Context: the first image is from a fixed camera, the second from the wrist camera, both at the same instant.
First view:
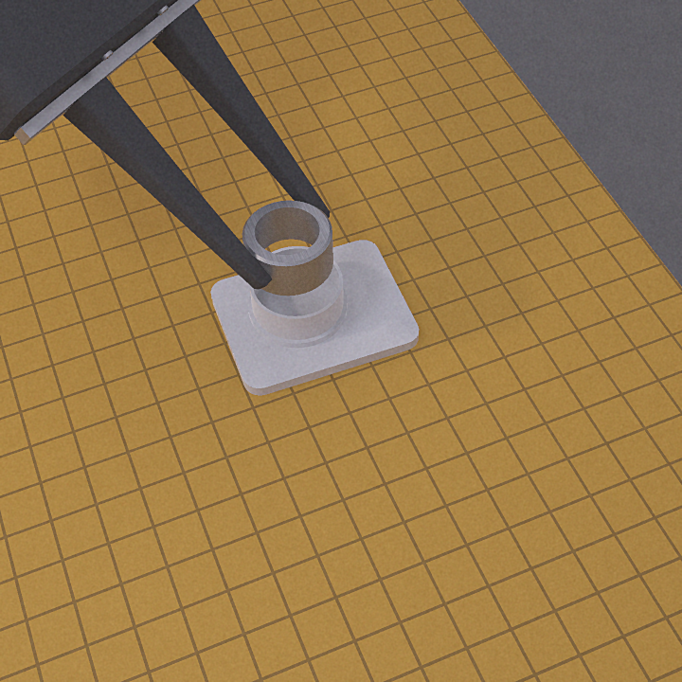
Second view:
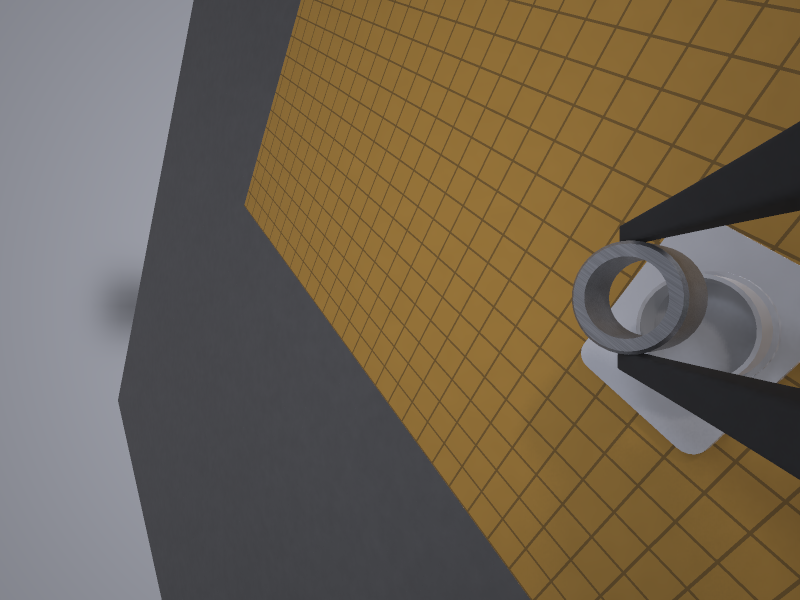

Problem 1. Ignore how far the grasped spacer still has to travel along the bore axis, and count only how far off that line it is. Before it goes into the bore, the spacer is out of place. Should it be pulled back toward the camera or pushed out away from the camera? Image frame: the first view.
Pushed out
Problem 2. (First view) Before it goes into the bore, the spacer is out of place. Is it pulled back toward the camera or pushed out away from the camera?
Pulled back
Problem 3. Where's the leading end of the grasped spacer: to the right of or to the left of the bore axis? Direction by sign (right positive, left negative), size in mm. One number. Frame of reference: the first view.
-2.2
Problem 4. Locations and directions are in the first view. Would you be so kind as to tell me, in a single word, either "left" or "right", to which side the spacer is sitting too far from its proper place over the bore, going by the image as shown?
left
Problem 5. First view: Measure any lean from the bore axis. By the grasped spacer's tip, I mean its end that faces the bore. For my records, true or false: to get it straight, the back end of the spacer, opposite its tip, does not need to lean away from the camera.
True
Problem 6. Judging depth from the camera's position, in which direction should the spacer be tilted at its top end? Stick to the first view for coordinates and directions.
Toward the camera's position
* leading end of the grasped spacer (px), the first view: (289, 262)
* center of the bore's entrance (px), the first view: (296, 281)
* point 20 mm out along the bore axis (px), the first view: (294, 254)
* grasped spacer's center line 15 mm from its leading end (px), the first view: (287, 239)
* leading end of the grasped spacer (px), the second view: (647, 297)
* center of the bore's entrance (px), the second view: (693, 328)
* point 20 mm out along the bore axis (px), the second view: (674, 329)
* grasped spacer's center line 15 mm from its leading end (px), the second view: (630, 297)
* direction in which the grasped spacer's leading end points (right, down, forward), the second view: [0.74, 0.00, 0.67]
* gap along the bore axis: 29.7 mm
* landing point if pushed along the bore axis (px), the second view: (676, 299)
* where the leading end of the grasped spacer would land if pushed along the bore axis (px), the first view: (293, 303)
